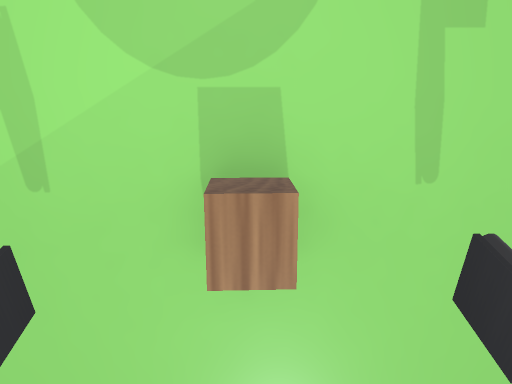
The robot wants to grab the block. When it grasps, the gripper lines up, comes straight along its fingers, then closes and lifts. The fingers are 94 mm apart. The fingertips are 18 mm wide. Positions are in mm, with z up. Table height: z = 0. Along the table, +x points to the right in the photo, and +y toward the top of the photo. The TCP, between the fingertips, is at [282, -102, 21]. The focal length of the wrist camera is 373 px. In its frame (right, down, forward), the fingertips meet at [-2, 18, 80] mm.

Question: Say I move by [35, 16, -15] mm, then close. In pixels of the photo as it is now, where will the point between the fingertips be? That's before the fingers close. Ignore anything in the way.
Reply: [387, 184]

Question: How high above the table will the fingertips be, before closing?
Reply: 6 mm

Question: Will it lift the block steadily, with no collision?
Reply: Yes.

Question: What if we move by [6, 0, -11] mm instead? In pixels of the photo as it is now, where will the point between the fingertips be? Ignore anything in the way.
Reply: [270, 253]

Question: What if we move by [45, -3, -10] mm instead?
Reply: [427, 264]

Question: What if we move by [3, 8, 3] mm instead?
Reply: [259, 242]

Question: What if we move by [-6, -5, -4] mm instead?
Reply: [219, 287]
